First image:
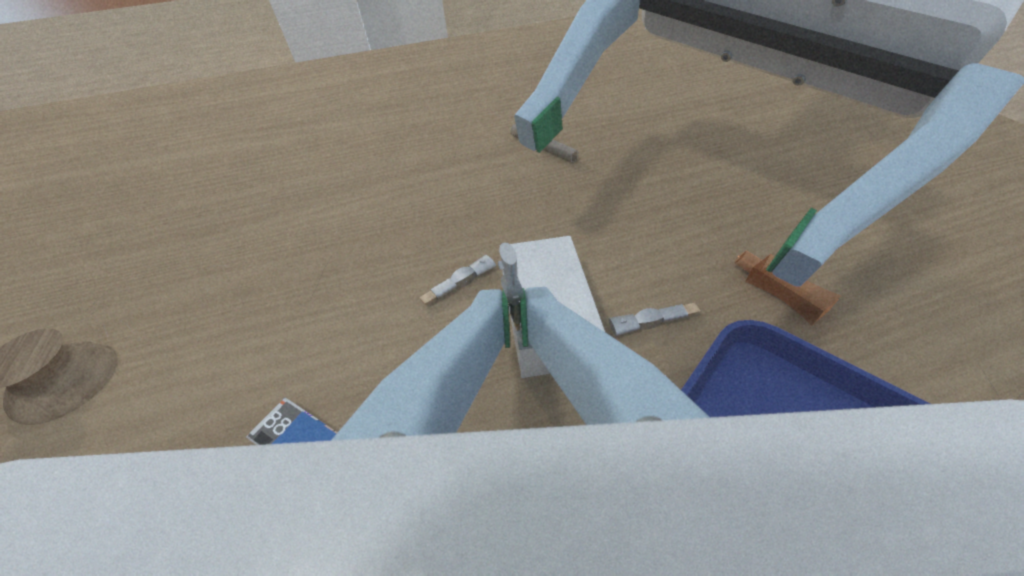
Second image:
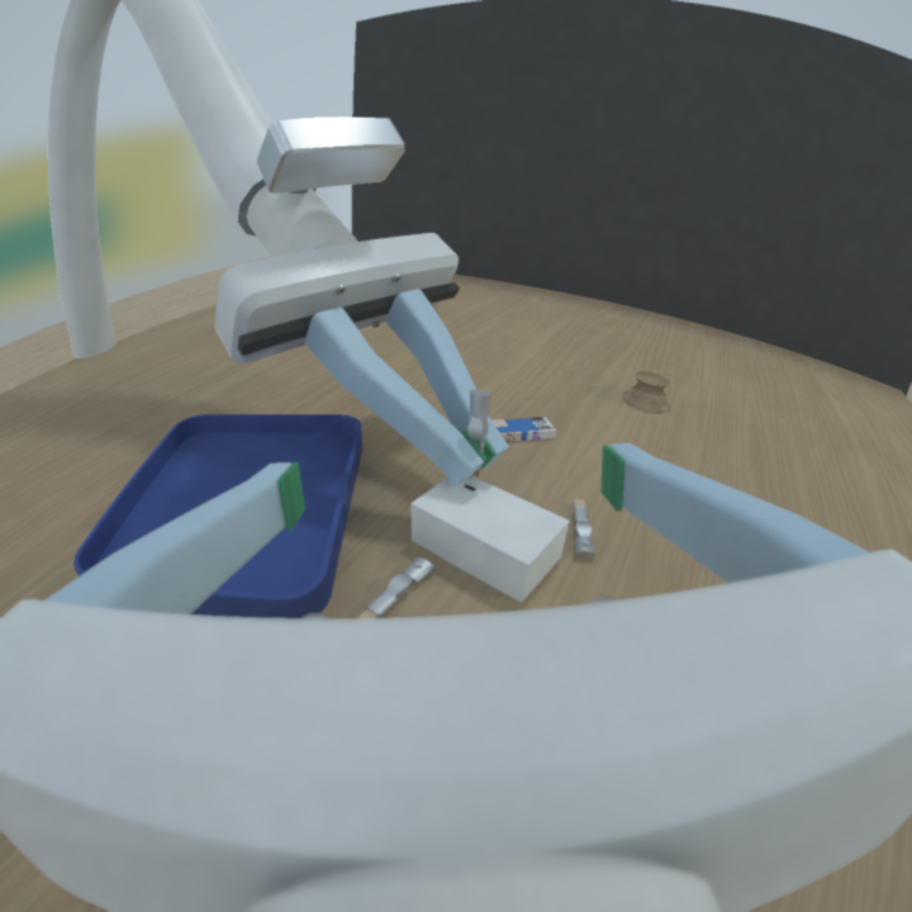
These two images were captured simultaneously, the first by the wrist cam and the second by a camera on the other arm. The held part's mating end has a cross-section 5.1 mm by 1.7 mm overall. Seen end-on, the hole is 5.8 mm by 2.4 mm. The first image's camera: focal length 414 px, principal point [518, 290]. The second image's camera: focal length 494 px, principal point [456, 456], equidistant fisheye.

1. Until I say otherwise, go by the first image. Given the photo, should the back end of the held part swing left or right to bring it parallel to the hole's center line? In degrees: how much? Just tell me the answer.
Right, 1.3°
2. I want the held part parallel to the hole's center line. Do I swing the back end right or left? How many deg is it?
Right, 1.3°
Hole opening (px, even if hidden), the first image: [534, 321]
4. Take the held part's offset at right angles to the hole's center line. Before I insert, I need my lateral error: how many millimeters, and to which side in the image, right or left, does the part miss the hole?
7 mm, left
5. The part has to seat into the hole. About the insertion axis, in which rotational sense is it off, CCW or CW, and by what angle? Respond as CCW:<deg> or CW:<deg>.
CCW:8.7
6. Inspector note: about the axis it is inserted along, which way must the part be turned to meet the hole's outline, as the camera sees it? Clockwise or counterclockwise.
clockwise
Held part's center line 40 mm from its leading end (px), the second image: [480, 393]
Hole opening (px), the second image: [469, 487]
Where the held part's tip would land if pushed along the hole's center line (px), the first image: [517, 328]
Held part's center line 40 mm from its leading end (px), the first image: [508, 254]
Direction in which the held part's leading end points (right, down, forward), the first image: [0.07, 0.62, 0.78]
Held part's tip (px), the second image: [475, 475]
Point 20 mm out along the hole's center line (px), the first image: [534, 287]
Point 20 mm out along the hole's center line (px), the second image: [472, 449]
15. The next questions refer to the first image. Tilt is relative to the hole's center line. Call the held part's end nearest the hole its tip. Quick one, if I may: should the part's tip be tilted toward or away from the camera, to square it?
Toward
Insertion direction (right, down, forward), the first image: [0.05, 0.65, 0.76]
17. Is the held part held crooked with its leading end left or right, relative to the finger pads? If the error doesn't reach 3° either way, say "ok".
ok
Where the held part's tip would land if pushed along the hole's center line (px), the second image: [475, 478]
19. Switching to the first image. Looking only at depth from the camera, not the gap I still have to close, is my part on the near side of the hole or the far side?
It's on the near side.
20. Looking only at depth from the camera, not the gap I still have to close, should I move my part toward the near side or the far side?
Toward the far side.
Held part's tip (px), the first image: [517, 325]
